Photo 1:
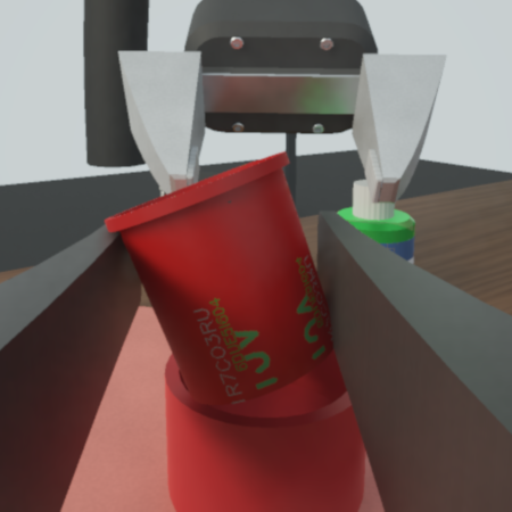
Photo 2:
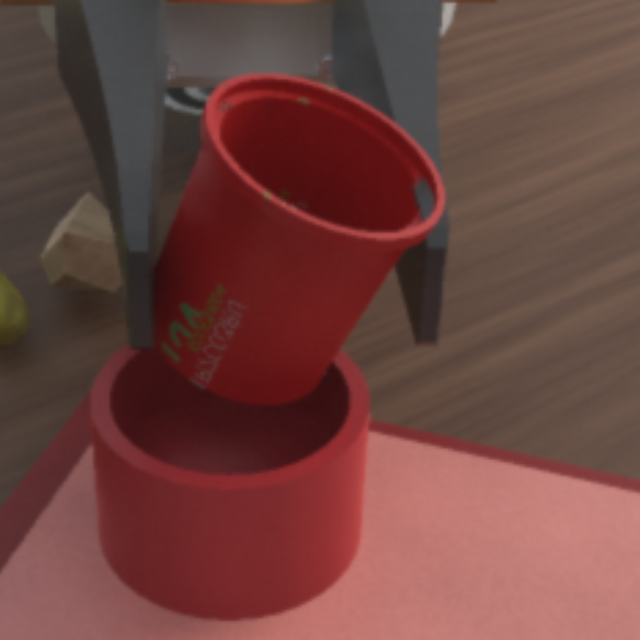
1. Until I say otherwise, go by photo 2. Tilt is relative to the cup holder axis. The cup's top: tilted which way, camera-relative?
Toward the camera.
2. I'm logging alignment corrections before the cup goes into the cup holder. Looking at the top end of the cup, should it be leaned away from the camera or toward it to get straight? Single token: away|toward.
away
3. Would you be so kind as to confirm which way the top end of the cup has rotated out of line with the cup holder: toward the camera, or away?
Toward
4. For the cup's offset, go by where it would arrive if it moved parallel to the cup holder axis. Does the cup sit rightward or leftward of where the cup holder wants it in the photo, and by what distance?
Rightward, 0.6 mm
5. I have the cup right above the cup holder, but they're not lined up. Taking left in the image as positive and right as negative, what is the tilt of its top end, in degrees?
-21°
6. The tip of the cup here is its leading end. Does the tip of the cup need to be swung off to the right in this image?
Yes.
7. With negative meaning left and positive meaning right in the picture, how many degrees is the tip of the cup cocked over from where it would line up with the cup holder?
-21°
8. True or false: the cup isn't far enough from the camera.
False
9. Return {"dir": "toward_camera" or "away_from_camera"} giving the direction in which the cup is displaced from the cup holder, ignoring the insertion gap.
{"dir": "away_from_camera"}
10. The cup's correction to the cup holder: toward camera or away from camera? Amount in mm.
Toward camera, 7.5 mm.
